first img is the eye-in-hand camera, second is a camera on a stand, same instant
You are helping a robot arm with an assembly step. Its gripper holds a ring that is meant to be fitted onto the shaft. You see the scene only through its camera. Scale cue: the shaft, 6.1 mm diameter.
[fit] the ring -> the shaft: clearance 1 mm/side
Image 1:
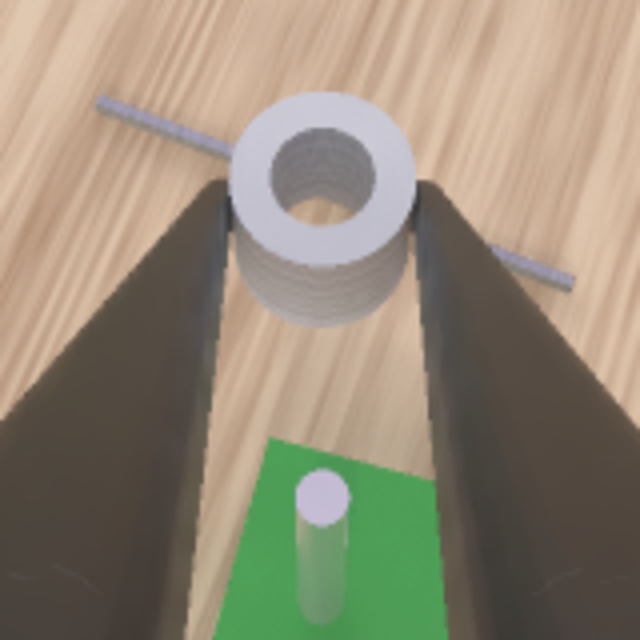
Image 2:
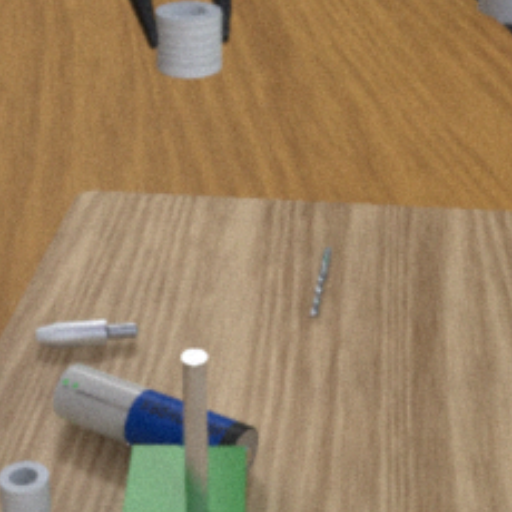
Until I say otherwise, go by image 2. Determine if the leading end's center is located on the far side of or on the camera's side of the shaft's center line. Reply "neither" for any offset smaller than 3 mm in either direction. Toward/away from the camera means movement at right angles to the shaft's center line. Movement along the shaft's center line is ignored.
neither
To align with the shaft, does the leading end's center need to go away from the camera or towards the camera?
towards
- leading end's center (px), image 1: (321, 244)
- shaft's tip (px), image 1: (322, 497)
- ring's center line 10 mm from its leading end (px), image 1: (322, 193)
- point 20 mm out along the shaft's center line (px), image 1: (322, 443)
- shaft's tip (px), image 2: (194, 356)
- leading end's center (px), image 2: (189, 68)
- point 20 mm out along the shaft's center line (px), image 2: (193, 286)
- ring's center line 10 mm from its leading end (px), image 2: (188, 24)
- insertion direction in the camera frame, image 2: [-0.01, 0.89, 0.45]
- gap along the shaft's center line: 75 mm
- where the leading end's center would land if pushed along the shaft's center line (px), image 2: (194, 355)
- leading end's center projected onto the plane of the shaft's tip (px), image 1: (320, 504)
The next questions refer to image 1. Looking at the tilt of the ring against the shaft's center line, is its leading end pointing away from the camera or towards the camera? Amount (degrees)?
towards, 0.2°
